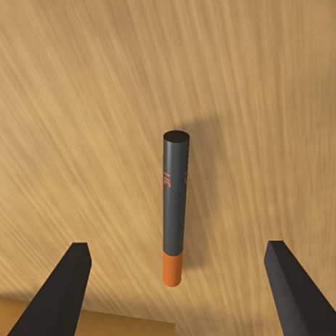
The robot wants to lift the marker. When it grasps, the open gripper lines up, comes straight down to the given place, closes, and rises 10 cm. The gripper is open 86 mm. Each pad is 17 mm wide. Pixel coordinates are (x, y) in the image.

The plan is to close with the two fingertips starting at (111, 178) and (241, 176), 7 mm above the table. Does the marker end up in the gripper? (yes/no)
yes
